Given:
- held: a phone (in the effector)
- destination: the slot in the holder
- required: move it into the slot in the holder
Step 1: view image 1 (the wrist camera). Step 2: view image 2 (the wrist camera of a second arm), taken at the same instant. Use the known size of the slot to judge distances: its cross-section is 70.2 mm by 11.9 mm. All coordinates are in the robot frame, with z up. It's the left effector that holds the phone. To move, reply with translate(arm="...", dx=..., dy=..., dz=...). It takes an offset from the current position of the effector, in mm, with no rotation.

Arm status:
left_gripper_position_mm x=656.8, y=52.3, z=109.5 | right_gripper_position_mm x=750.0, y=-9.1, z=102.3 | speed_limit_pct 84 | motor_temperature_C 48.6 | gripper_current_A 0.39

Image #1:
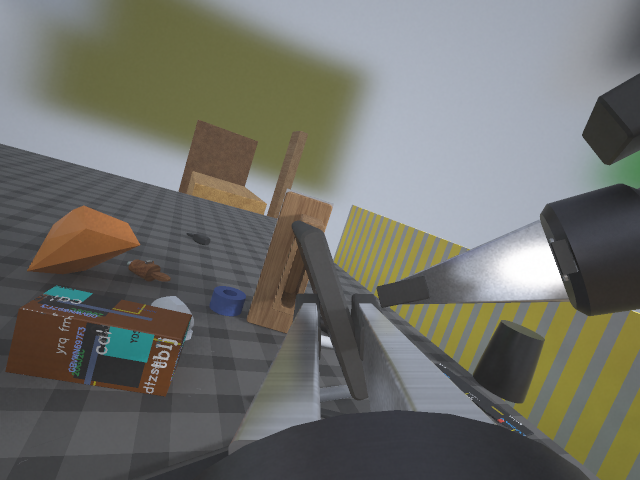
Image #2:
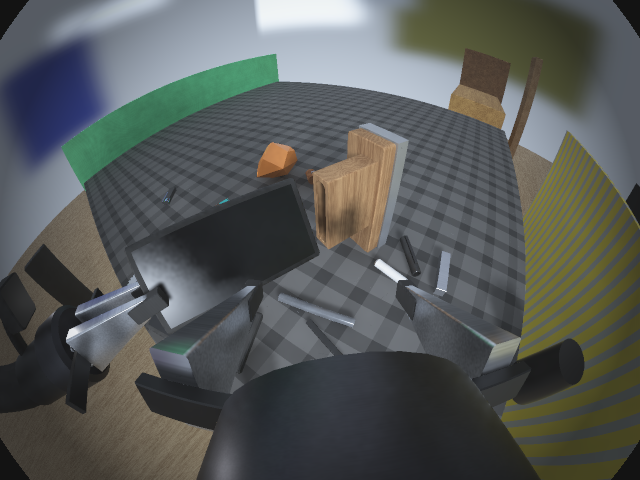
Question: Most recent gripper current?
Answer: 0.39 A
